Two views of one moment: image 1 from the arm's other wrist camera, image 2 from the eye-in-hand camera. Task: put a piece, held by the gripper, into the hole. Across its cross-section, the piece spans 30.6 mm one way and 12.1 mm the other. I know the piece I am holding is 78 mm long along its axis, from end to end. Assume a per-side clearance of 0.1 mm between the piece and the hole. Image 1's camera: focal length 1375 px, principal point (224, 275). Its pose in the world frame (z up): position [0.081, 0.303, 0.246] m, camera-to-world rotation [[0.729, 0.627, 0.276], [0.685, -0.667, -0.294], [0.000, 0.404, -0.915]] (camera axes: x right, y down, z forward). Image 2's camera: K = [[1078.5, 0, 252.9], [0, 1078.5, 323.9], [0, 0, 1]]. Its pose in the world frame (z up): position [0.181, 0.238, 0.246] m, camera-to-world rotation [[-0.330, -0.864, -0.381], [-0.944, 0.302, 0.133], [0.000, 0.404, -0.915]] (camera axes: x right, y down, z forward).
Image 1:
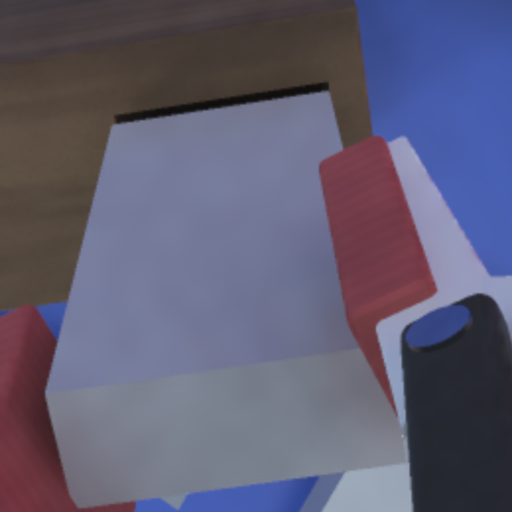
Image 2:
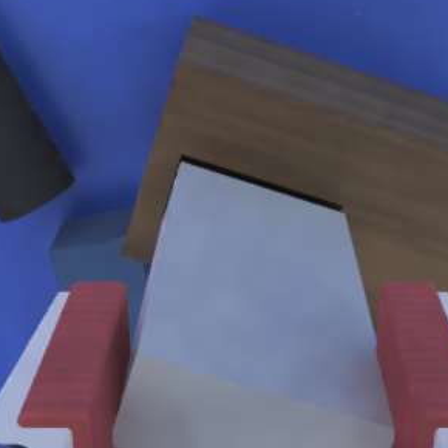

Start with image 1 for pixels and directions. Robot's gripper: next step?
It's lined up and straight, so push it straight in.

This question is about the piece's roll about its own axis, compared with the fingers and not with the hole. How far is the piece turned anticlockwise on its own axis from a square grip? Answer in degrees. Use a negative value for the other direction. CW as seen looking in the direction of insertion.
-18
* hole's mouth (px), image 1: (227, 139)
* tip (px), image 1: (226, 148)
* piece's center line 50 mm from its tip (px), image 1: (227, 296)
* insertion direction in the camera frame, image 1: [0.00, -0.40, 0.91]
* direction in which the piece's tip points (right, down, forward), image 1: [0.00, -0.40, 0.92]
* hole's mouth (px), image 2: (252, 211)
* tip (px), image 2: (253, 218)
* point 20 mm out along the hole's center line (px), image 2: (252, 248)
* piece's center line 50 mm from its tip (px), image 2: (252, 333)
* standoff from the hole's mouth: 4.2 mm
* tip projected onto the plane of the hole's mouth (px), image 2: (253, 211)
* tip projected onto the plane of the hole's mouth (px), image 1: (226, 139)

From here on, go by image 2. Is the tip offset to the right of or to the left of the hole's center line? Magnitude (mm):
right, 0.1 mm
